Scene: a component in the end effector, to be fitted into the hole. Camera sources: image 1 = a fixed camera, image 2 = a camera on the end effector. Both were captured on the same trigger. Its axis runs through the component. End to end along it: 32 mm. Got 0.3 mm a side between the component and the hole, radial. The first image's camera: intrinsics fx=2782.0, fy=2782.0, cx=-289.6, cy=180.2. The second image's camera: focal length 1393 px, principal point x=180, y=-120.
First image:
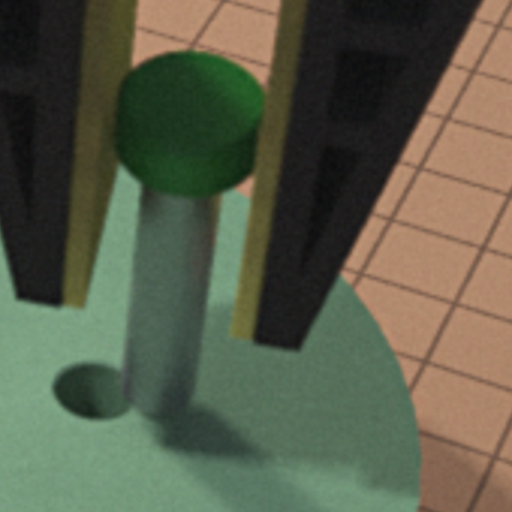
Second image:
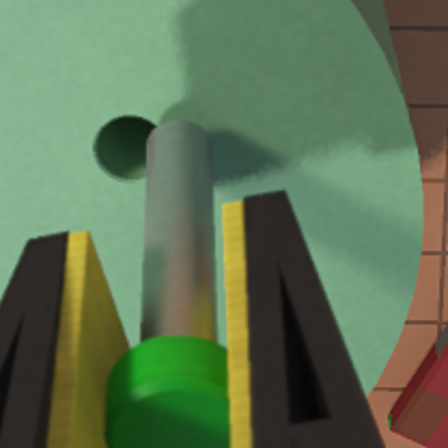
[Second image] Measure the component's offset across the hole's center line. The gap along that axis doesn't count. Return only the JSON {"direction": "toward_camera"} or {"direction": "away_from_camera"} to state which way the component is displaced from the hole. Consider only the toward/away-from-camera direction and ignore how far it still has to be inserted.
{"direction": "toward_camera"}
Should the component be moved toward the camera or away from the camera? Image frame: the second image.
away from the camera
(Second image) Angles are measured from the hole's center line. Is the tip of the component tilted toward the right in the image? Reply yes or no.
no
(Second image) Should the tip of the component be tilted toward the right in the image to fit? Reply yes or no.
yes
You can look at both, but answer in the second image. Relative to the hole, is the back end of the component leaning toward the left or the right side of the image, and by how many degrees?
Toward the right side, 4 degrees
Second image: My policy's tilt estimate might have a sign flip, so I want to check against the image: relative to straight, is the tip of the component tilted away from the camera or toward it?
The tip is tilted toward the camera.
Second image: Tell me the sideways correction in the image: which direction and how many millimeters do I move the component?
Left, 4.2 mm
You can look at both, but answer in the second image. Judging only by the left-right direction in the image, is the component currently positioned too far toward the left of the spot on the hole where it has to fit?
No
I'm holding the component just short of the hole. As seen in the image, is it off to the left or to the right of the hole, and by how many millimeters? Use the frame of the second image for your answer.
To the right, 4.2 mm
